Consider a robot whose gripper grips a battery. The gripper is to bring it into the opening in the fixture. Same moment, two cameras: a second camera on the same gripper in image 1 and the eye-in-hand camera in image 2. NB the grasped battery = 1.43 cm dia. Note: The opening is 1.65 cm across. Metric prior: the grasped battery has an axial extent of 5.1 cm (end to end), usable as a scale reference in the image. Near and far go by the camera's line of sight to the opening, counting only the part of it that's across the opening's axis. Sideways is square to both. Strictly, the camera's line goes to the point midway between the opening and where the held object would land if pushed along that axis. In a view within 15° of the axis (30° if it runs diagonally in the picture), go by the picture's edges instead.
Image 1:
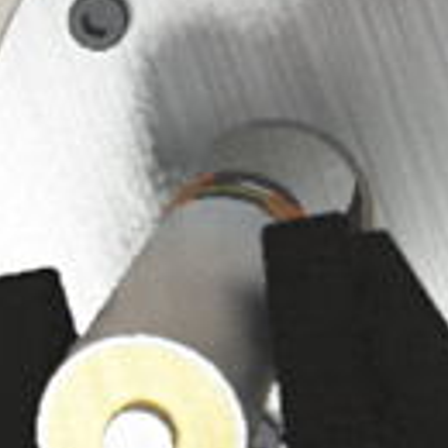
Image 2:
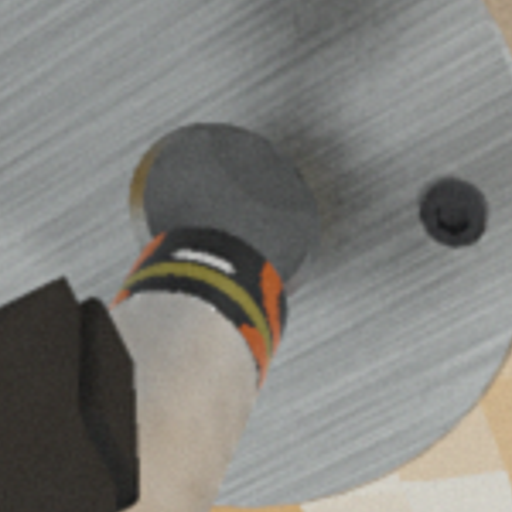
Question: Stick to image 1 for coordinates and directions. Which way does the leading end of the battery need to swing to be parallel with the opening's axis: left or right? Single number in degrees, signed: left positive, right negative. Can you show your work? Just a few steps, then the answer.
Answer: Leading end at (237, 246)
50 mm back along its center line: (140, 439)
If it were straight, that would be at (217, 424)
The difference has a component of 77.0 px left
At about 15.12 px/mm, that's 77.0 / 15.12 = 5.1 mm
Its back end leans asin(5.1 / 50) = 6° that way, so its leading end points right
Answer: 6
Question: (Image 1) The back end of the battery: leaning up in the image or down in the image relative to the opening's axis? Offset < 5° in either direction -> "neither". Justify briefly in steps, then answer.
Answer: Leading end at (237, 246)
50 mm back along its center line: (140, 439)
If it were straight, that would be at (217, 424)
The difference has a component of 18.3 px down in the image
At about 14.71 px/mm, that's 18.3 / 14.71 = 1.2 mm
Its back end leans asin(1.2 / 50) = 1° that way, so its leading end points up in the image
Answer: neither
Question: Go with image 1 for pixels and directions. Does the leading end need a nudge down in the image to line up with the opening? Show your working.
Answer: Leading end at (237, 246), opening at (275, 215)
Gap along the axis ≈ 9.4 mm
Pushed straight in, it lands at (239, 223)
Its miss has a component of 8.8 px down in the image
Scale that way ≈ 10.35 px/mm
Offset = 8.8 / 10.35 = 0.9 mm
Answer: No
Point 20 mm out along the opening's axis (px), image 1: (273, 266)
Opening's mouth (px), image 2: (223, 218)
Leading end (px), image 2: (209, 296)
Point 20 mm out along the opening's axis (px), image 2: (149, 316)
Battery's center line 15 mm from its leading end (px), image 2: (161, 395)
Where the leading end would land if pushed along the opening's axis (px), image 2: (241, 251)
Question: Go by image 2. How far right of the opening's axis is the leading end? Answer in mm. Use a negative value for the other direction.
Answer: 3.1
